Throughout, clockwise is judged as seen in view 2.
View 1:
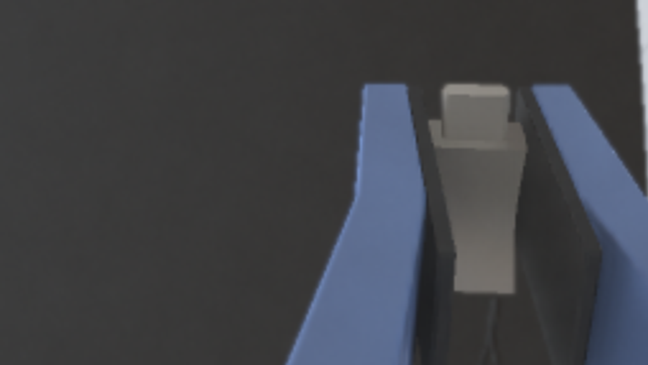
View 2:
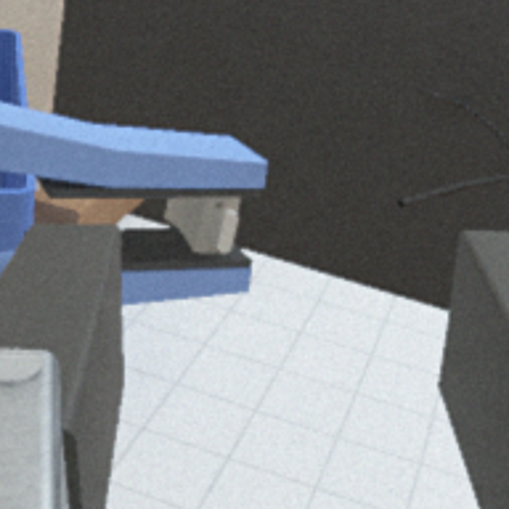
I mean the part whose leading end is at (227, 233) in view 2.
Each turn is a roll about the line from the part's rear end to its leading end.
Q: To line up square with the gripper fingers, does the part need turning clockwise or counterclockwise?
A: counterclockwise
